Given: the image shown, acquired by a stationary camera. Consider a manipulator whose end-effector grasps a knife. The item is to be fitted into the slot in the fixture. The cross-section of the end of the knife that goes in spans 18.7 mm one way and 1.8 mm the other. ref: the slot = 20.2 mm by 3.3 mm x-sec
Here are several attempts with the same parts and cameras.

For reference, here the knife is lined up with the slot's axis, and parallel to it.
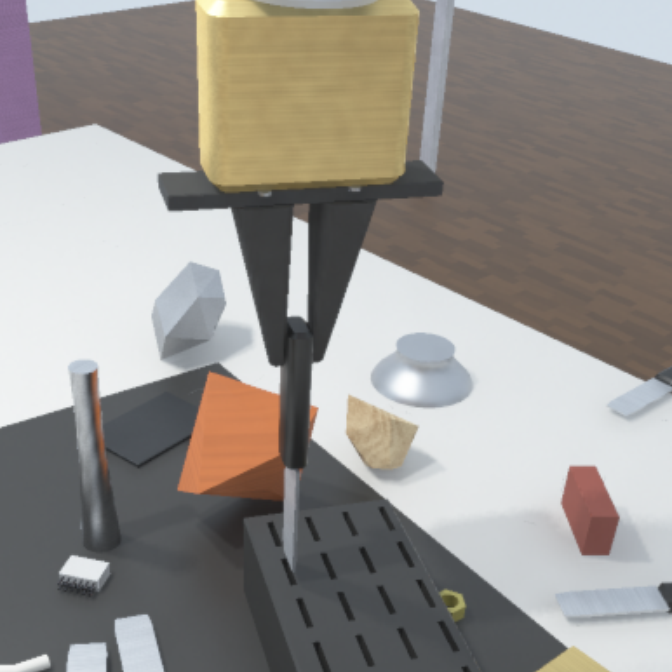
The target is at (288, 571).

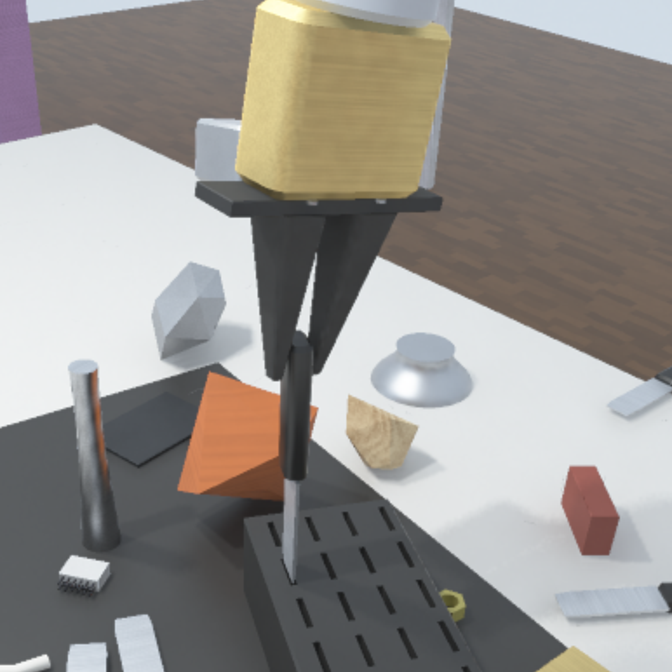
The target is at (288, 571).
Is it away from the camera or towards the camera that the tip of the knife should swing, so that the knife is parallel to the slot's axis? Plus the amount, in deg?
0°

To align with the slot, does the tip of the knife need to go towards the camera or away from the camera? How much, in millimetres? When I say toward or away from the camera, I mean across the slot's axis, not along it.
0 mm

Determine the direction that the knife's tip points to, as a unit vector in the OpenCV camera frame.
[-0.05, 0.79, 0.61]

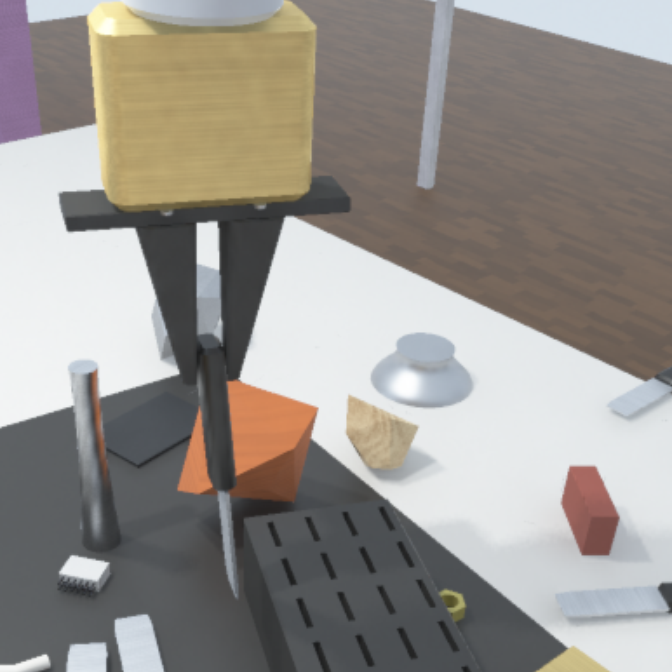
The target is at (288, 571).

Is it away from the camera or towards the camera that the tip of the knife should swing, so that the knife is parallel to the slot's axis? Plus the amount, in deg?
4° away

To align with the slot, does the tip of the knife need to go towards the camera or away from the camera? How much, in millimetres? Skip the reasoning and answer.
15 mm away

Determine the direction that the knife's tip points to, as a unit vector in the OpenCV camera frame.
[0.03, 0.83, 0.56]

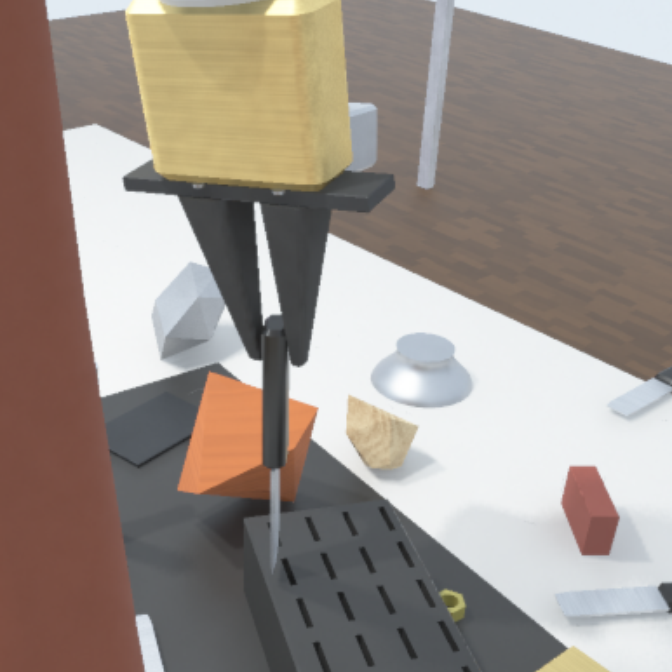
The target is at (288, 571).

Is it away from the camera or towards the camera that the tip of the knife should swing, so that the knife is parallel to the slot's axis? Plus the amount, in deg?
1° away

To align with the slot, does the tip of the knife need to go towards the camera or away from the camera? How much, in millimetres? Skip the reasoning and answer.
1 mm away

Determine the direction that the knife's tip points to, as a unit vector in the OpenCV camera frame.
[-0.04, 0.80, 0.59]

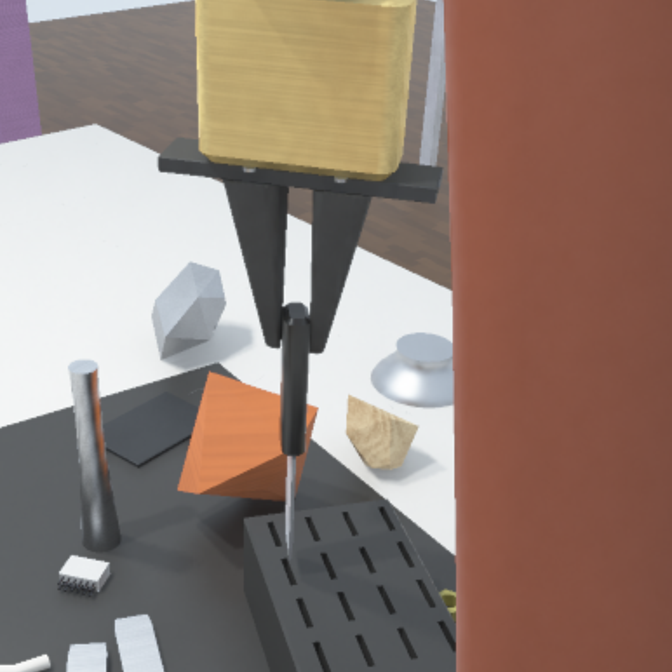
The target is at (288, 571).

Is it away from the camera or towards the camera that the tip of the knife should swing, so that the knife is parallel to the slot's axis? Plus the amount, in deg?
0°

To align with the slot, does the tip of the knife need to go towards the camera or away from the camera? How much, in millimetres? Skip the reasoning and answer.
5 mm towards

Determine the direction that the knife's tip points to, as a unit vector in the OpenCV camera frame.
[-0.05, 0.79, 0.61]

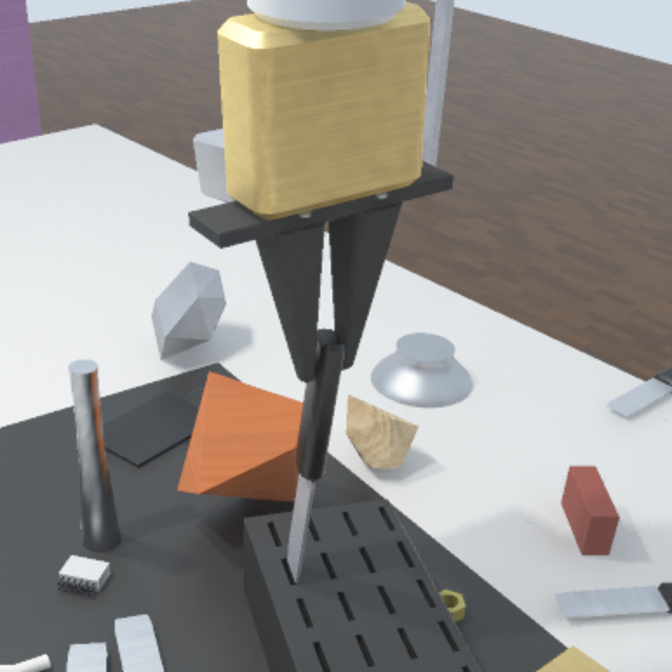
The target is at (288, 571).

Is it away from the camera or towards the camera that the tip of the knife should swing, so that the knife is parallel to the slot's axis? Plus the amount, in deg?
1° away

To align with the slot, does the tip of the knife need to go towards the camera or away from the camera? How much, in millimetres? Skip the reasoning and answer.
1 mm away

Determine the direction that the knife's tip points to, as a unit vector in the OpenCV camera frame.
[-0.14, 0.80, 0.58]
